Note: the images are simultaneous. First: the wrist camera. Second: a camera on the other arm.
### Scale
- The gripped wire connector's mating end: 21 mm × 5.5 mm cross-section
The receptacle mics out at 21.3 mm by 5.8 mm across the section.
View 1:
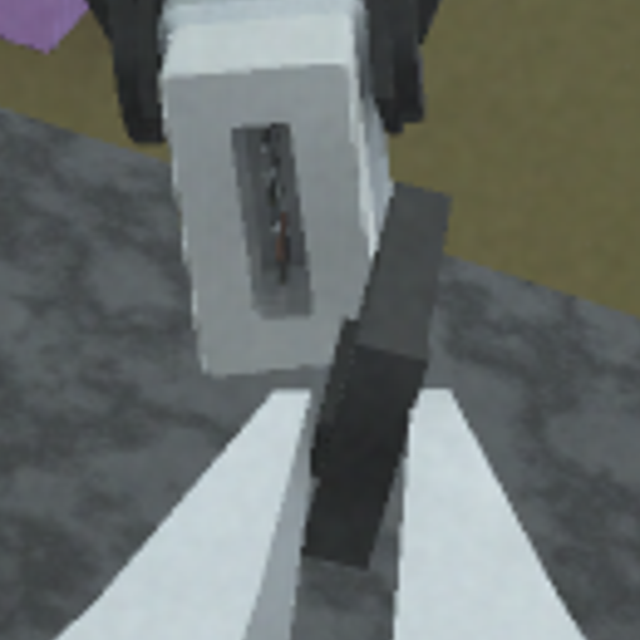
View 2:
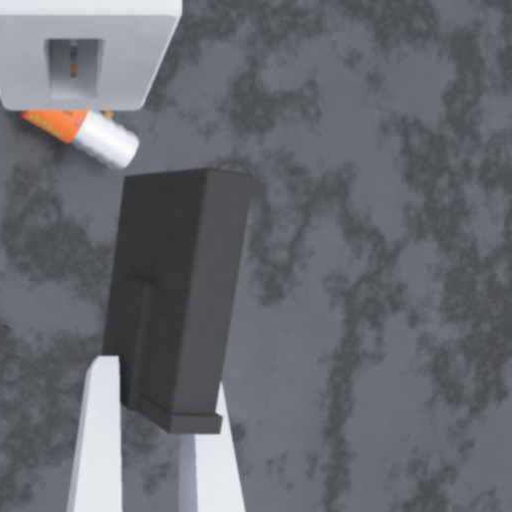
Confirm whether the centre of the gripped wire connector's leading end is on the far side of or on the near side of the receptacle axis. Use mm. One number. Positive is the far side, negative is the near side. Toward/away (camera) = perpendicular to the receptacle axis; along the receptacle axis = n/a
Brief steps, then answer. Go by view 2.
View 2: leading end at (182, 174), receptacle at (73, 73)
View 1: leading end at (397, 279), receptacle at (272, 223)
Let g be the gap along the axis, d the offset away from view 2's camera, and s the offset to the right in view 2
s ≈ 12.0 mm
In view 2 it looks 10.5 mm out along the axis: 0.96 g + 0.27 d - 0.02 s = 10.5
In view 1 it looks 3.8 mm out along the axis: 0.47 g + 0.84 d - 0.27 s = 3.8
Solving: g = 10.5 mm, d = 2.5 mm
Final answer: 2.5

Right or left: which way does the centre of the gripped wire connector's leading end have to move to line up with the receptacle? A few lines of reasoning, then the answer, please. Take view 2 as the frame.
Leading end at (182, 174), receptacle at (73, 73)
Gap along the axis ≈ 10.5 mm
Pushed straight in, it lands at (184, 77)
Its miss has a component of 110.4 px right
Scale that way ≈ 9.24 px/mm
Offset = 110.4 / 9.24 = 11.9 mm
Final answer: Left

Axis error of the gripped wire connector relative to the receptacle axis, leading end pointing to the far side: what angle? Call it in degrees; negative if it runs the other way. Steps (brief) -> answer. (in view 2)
If it were straight, the gripped wire connector would be seen about 82° from end-on
It's seen about 85° from end-on
Its tail end leans 85 - 82 = 3° to the far side, so its leading end points to the near side
Final answer: -3

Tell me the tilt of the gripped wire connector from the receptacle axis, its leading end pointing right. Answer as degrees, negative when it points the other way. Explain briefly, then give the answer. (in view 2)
Leading end at (182, 174)
20 mm back along its center line: (157, 350)
If it were straight, that would be at (178, 352)
The difference has a component of 20.9 px left
At about 8.67 px/mm, that's 20.9 / 8.67 = 2.4 mm
Its tail end leans asin(2.4 / 20) = 7° that way, so its leading end points right
Final answer: 7

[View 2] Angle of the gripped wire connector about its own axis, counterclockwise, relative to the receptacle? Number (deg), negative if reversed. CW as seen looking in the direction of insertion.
-19

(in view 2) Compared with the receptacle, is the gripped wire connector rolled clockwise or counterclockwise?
Clockwise

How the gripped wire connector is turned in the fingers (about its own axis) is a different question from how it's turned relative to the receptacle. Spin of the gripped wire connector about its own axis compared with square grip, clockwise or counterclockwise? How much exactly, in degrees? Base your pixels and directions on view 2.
15 degrees clockwise
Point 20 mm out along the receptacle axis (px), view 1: (259, 329)
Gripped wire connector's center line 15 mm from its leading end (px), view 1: (378, 375)
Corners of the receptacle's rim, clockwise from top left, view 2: (42, 38), (105, 38), (96, 98), (49, 98)
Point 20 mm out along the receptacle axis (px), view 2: (73, 261)
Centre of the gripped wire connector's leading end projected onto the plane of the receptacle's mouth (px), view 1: (398, 226)
